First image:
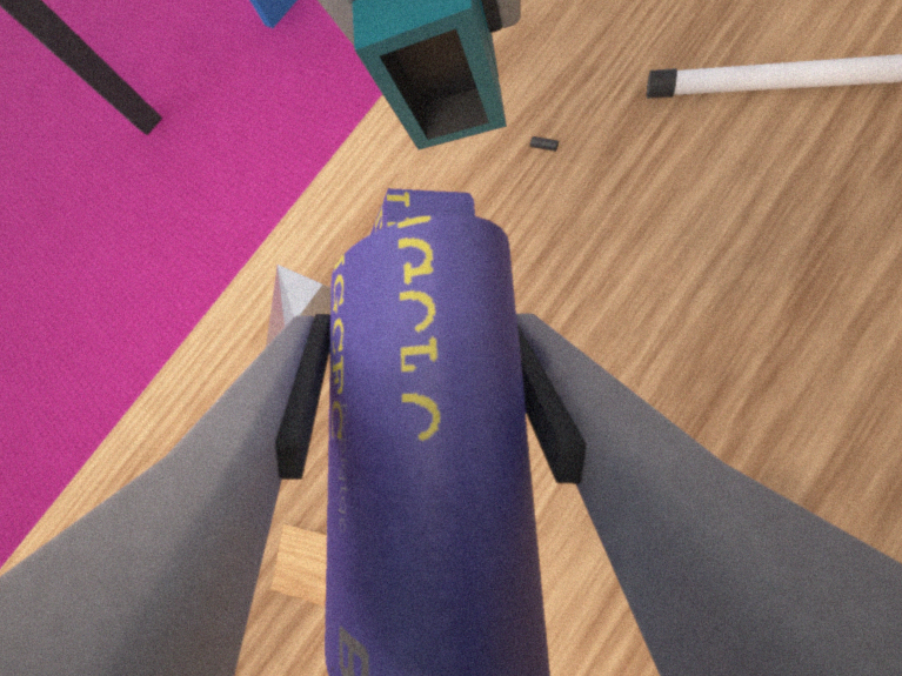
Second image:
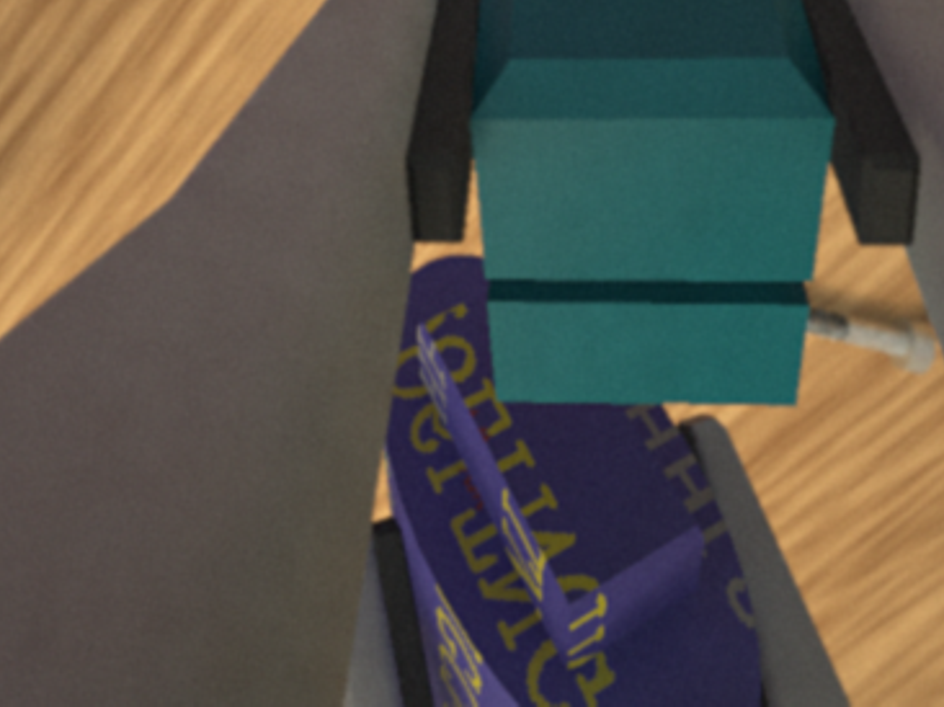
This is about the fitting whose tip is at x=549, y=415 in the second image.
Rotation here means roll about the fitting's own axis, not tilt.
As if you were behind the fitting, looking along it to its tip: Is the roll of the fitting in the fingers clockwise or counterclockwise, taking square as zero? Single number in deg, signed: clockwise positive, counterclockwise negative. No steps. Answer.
10

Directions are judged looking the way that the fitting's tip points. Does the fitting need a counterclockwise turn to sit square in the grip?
yes

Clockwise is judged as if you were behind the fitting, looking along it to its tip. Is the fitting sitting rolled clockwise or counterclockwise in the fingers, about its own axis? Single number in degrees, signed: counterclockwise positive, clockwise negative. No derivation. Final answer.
-10
